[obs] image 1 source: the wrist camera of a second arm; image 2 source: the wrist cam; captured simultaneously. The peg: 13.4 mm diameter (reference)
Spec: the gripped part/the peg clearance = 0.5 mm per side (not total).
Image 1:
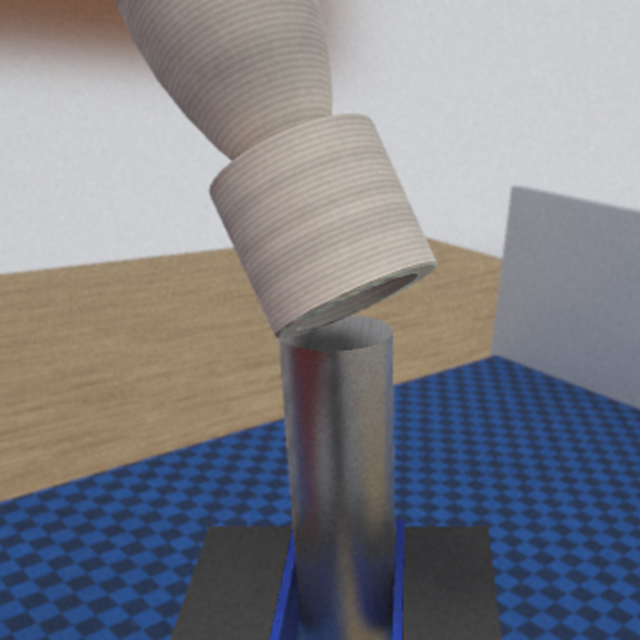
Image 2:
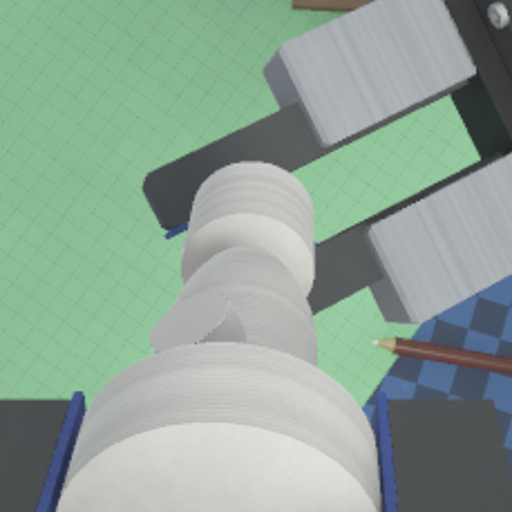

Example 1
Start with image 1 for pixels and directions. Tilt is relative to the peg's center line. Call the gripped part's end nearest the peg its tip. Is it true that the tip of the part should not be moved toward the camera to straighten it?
Yes
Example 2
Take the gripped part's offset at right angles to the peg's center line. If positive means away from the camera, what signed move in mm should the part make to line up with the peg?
+5.8 mm
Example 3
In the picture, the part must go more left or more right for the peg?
More left
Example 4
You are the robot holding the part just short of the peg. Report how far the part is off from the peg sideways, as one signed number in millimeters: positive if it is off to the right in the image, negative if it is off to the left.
+2.6 mm
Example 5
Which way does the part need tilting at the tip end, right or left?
Left
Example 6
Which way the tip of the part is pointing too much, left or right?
It points too much to the right.
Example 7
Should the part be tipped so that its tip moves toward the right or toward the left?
Its tip should move toward the left.
